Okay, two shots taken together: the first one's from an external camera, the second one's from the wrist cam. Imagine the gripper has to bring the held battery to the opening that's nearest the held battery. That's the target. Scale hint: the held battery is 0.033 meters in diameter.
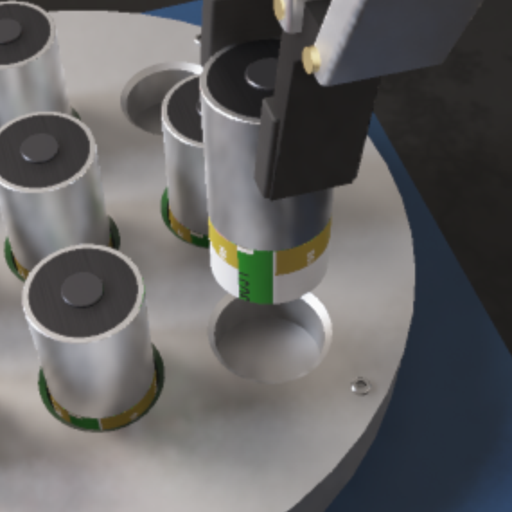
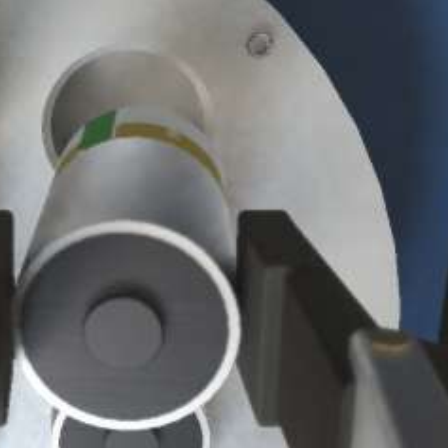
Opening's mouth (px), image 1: (269, 330)
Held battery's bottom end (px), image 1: (269, 260)
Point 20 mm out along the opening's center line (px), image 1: (271, 292)
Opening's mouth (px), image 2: (128, 128)
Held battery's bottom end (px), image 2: (139, 188)
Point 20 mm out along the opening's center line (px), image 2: (133, 155)
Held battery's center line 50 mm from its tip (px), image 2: (127, 297)
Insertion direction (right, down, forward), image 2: [0.00, -0.35, 0.94]
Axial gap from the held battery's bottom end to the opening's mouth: 36.1 mm
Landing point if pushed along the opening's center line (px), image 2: (129, 134)
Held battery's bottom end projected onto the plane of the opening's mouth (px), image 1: (265, 332)

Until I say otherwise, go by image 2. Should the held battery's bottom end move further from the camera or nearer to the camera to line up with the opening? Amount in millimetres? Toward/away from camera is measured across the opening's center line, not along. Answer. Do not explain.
Nearer, 1.5 mm

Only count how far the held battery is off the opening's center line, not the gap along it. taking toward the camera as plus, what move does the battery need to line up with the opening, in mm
+1.5 mm

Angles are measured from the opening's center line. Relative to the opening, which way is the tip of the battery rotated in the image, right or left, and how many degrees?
Right, 6 degrees

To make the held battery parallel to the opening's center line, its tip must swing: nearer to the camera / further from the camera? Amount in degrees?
Nearer, 1°
